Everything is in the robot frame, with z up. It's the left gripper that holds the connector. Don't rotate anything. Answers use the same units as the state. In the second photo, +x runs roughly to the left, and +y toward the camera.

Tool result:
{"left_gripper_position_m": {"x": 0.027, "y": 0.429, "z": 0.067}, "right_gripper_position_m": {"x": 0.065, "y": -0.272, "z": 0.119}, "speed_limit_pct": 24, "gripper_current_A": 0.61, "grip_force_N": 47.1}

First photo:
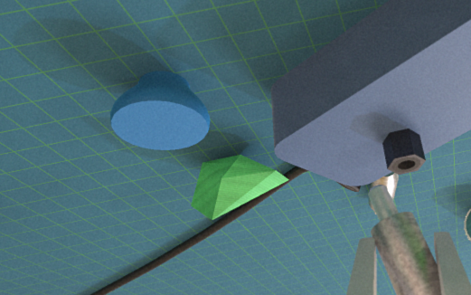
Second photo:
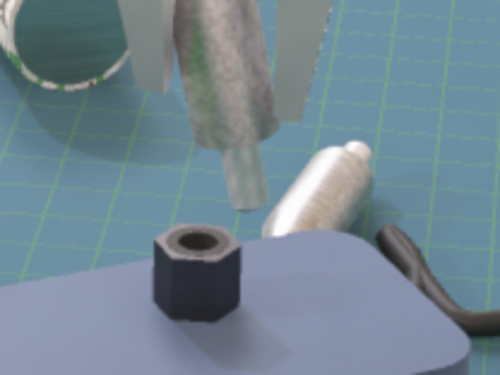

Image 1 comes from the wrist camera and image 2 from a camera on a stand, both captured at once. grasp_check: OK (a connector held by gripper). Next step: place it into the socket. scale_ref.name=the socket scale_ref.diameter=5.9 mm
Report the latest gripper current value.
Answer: 0.61 A

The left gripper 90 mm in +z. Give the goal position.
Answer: {"x": 0.027, "y": 0.429, "z": 0.157}

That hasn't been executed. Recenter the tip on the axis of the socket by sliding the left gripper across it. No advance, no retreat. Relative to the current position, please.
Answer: {"x": 0.005, "y": -0.023, "z": 0.000}
